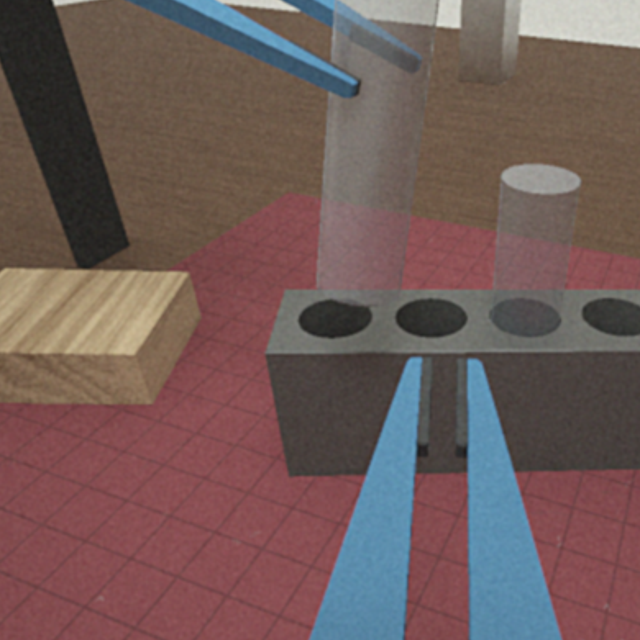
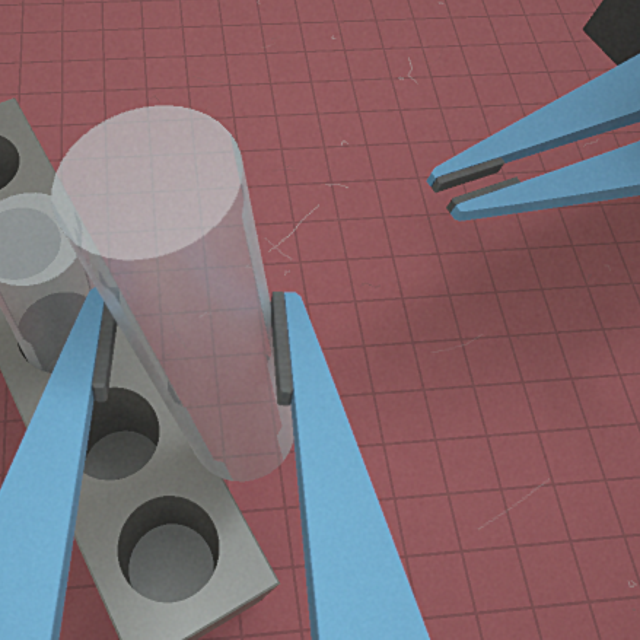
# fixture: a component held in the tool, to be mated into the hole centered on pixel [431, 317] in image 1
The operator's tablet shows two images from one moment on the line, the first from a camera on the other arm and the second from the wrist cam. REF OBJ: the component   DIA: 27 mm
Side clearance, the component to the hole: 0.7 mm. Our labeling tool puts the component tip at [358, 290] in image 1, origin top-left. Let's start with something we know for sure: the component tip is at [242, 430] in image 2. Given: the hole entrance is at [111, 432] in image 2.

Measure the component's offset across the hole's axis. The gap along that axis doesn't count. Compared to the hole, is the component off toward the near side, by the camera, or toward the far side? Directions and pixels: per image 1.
Toward the near side, 27.6 mm.
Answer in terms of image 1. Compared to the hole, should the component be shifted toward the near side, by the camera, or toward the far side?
Toward the far side, 27.6 mm.
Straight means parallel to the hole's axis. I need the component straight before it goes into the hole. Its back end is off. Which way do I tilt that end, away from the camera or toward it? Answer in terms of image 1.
Toward the camera.
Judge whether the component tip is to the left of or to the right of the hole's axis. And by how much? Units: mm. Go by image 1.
left, 25.5 mm
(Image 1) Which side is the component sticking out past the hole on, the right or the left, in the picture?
left
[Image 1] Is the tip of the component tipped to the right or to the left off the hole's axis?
left
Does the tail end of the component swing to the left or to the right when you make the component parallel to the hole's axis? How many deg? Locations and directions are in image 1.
left, 9°
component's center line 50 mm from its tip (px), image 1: [374, 131]
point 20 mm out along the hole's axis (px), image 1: [431, 272]
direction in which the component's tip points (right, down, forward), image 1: [-0.17, 0.87, 0.47]
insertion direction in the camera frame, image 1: [-0.04, 0.79, 0.61]
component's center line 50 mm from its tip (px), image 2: [209, 345]
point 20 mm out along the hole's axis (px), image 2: [105, 411]
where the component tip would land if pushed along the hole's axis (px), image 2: [235, 459]
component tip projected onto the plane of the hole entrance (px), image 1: [363, 361]
